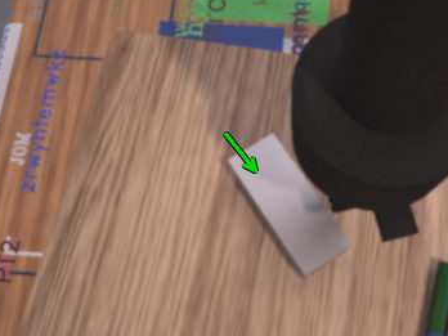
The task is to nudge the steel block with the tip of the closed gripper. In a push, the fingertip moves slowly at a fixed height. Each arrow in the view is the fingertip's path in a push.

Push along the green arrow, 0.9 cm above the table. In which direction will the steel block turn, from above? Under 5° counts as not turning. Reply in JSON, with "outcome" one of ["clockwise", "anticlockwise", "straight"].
{"outcome": "straight"}
